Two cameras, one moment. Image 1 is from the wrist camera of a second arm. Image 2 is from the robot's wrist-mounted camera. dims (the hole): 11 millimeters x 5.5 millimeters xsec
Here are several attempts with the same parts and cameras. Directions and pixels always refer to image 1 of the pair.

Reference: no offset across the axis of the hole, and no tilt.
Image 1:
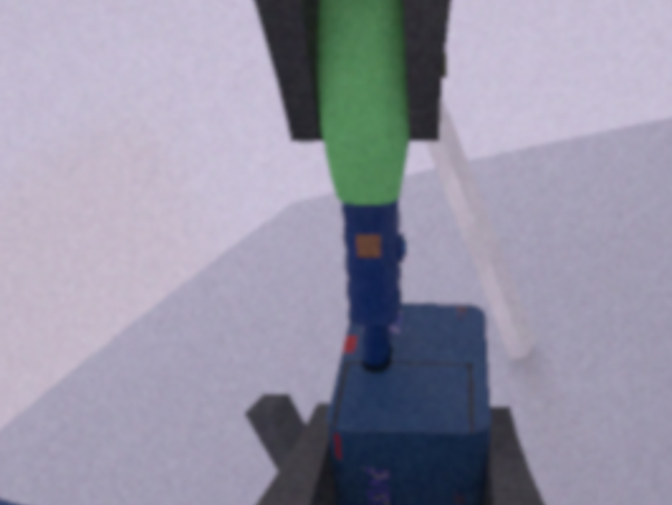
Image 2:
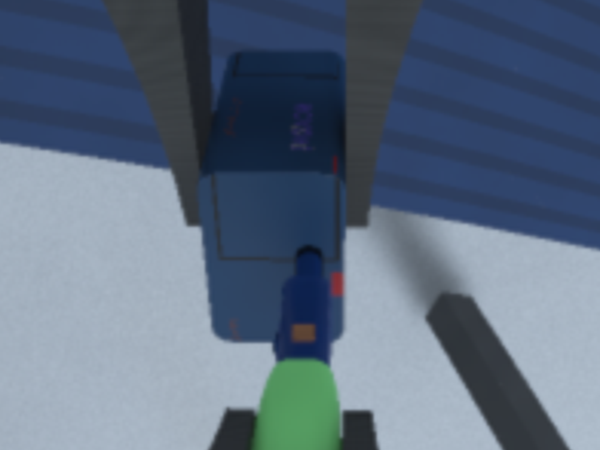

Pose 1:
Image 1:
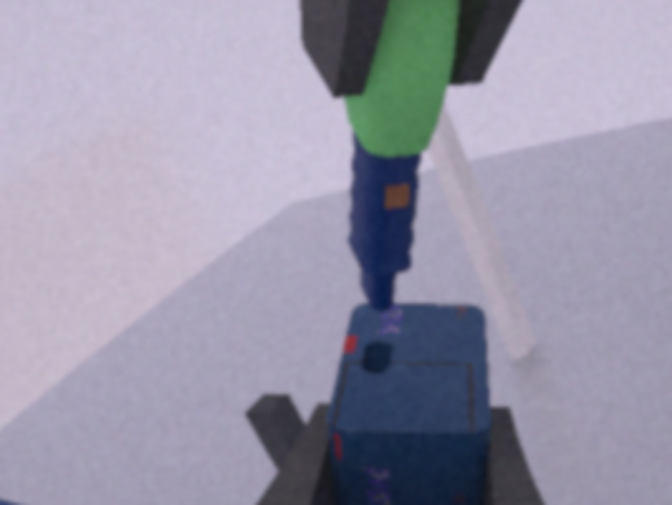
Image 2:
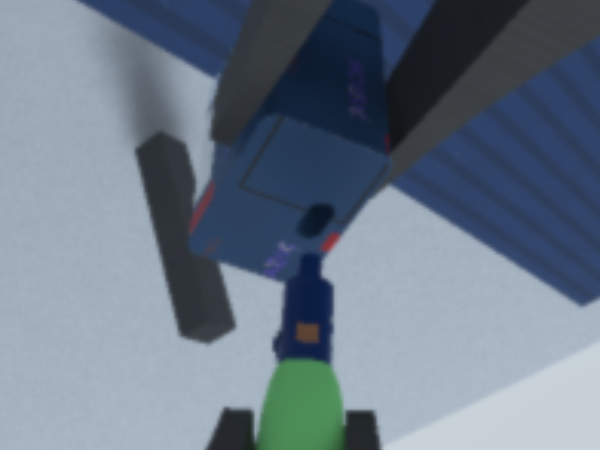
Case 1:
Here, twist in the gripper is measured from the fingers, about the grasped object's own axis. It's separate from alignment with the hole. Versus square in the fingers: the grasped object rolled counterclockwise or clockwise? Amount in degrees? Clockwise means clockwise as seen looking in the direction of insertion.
6 deg clockwise
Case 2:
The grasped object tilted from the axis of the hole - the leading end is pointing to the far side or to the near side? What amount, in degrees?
9 deg to the far side
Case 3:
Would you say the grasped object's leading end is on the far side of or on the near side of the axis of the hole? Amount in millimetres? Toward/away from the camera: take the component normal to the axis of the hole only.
2.2 mm to the far side
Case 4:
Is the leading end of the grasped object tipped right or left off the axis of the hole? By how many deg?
4 deg left
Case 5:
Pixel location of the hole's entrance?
[377, 356]
